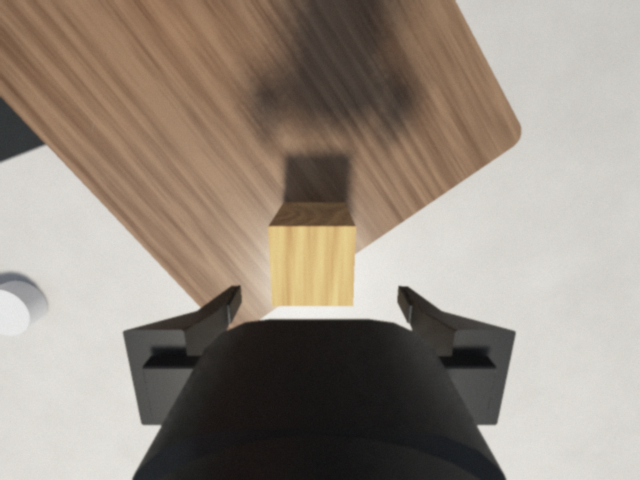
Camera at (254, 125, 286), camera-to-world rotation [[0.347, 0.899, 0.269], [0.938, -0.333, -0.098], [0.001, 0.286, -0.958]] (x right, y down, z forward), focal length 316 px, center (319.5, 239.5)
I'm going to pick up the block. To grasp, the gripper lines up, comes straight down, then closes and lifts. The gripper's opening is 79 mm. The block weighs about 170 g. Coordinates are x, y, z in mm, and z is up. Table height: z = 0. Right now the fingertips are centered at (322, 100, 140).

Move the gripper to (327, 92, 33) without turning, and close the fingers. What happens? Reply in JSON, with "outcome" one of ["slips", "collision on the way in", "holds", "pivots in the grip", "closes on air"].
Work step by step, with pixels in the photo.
Open fingertips: (265, 245) and (359, 245)
Their height above the table: 33 mm
Way in: clear.
The fingers overlap it by 57 mm from their tips.
Width at the pads: 55 mm
Once gripped, the pads press on it head-on.
Weight: about 170 g
Center of mass: (313, 247), 3 mm horizontally from the middle of where it's gripped
The pads can hold that.
Answer: {"outcome": "holds"}

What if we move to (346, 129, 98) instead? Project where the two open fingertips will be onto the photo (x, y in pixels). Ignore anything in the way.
(313, 282) and (435, 283)

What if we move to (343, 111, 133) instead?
(279, 315) and (424, 315)
